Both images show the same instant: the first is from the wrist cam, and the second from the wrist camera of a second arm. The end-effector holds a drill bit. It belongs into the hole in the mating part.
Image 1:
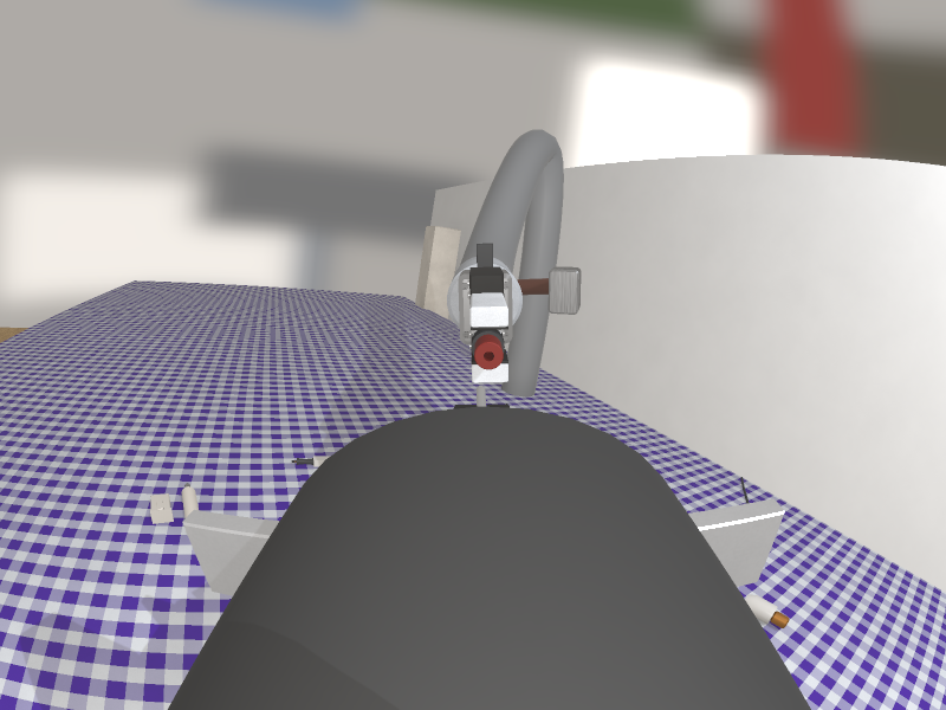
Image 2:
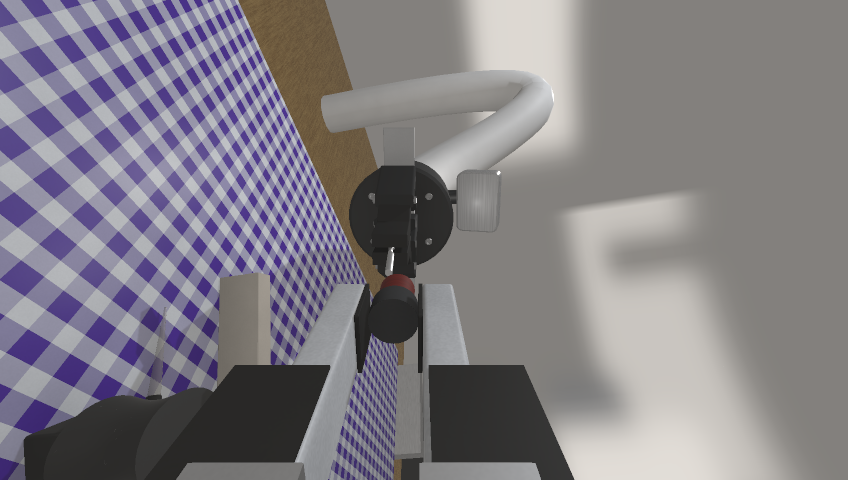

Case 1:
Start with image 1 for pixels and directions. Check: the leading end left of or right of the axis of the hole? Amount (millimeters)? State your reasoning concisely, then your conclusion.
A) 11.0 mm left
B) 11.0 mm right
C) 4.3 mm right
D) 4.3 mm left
Leading end at [480, 389], hole at [488, 356]
Gap along the axis ≈ 25.7 mm
Pushed straight in, it lands at [480, 368]
Its miss has a component of 9.4 px left
Scale that way ≈ 2.2 px/mm
Offset = 9.4 / 2.2 = 4.3 mm
Answer: D
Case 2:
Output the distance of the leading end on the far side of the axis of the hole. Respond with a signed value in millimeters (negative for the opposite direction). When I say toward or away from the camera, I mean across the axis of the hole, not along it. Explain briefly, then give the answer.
Image 1: leading end at [480, 389], hole at [488, 356]
Image 2: leading end at [388, 273], hole at [397, 289]
Let g be the gap along the axis, d the offset away from image 1's camera, and s the offset to the right in image 1
s ≈ -4.3 mm
In image 1 it looks 12.9 mm out along the axis: 0.3 g + 0.95 d + 0.03 s = 12.9
In image 2 it looks 6.6 mm out along the axis: 0.43 g - 0.1 d + 0.9 s = 6.6
Solving: g = 25.7 mm, d = 5.6 mm
Answer: 5.6
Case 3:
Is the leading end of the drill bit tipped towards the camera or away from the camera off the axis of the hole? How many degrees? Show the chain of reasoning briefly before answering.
Leading end at [480, 389]
10 mm back along its center line: [481, 399]
If it were straight, that would be at [481, 399]
The difference has a component of 0.9 px away from the camera
At about 2.42 px/mm, that's 0.9 / 2.42 = 0.4 mm
Its rear end leans asin(0.4 / 10) = 2° that way, so its leading end points towards the camera
Answer: towards, 2°
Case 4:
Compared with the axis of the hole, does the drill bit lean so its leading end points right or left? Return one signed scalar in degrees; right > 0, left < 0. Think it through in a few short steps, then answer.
Leading end at [480, 389]
10 mm back along its center line: [481, 399]
If it were straight, that would be at [481, 399]
The difference has a component of 0.1 px right
At about 2.63 px/mm, that's 0.1 / 2.63 = 0.0 mm
Its rear end leans asin(0.0 / 10) = 0° that way
Answer: 0
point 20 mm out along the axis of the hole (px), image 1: [490, 370]
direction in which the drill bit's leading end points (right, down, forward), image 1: [0.00, -0.33, 0.94]
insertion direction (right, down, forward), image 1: [0.00, -0.30, 0.96]
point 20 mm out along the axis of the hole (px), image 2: [400, 269]
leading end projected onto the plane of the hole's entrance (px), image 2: [382, 298]
